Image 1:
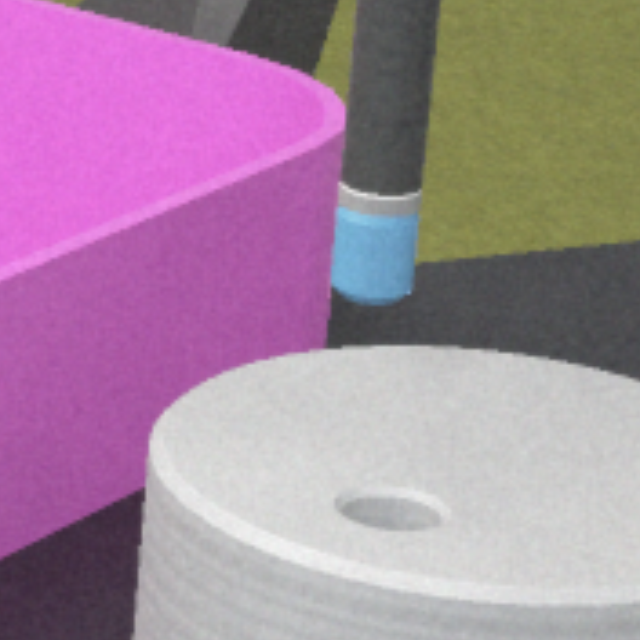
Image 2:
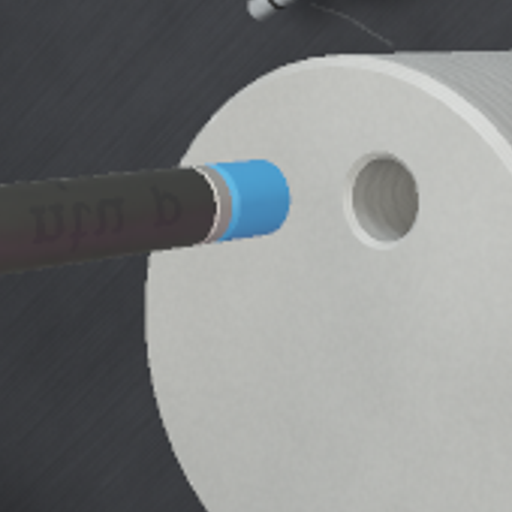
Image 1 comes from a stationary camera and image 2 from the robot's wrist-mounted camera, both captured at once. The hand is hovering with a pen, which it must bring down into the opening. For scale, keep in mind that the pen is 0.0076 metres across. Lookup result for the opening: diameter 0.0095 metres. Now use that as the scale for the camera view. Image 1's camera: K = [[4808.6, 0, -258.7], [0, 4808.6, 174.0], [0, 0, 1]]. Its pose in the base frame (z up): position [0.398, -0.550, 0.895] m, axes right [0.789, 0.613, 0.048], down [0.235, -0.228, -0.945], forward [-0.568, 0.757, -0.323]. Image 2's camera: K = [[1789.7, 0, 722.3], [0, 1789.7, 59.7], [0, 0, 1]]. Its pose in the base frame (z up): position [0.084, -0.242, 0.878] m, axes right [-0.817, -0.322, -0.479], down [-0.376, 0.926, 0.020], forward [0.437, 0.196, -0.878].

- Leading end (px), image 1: (370, 294)
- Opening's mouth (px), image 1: (392, 508)
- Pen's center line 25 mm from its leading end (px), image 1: (395, 36)
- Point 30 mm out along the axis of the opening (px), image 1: (422, 207)
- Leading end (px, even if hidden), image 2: (268, 196)
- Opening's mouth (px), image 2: (380, 200)
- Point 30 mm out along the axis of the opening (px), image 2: (180, 228)
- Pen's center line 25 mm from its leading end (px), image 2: (67, 221)
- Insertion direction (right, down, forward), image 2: [0.48, -0.02, 0.88]
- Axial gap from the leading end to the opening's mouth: 21.8 mm
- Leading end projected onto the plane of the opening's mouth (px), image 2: (406, 179)
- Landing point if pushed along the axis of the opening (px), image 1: (349, 511)
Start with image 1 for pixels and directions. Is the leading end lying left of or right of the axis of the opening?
Left
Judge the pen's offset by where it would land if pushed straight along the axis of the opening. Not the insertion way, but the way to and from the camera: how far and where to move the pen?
2.1 mm farther from the camera
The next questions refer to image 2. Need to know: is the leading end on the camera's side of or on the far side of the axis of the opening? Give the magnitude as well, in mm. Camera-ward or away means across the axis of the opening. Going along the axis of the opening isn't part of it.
Camera's side, 4.0 mm
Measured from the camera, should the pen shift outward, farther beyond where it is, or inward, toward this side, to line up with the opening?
Outward
